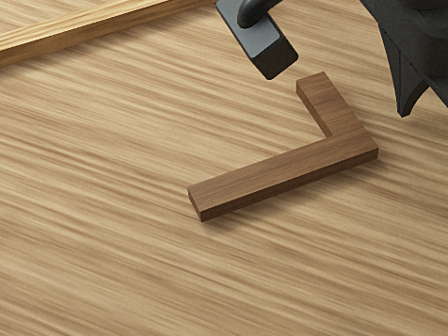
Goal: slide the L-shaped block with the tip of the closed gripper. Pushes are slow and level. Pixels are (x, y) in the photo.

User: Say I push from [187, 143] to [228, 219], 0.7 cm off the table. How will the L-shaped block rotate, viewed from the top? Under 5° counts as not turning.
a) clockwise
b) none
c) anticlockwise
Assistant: c
